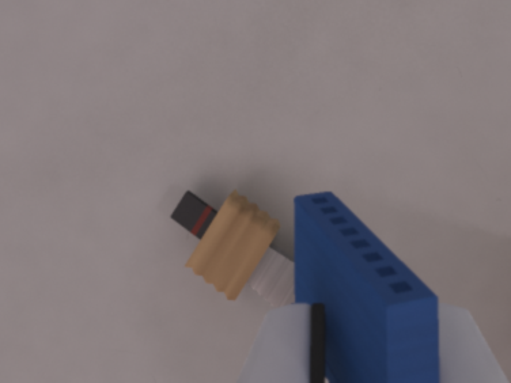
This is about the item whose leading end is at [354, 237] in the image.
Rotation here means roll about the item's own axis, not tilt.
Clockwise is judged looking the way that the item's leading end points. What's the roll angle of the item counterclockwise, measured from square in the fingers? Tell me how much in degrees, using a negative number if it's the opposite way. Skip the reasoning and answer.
-20
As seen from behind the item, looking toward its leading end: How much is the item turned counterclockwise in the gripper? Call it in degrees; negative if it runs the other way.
-20
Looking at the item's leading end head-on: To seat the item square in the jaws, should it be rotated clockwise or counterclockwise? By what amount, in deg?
20 degrees clockwise
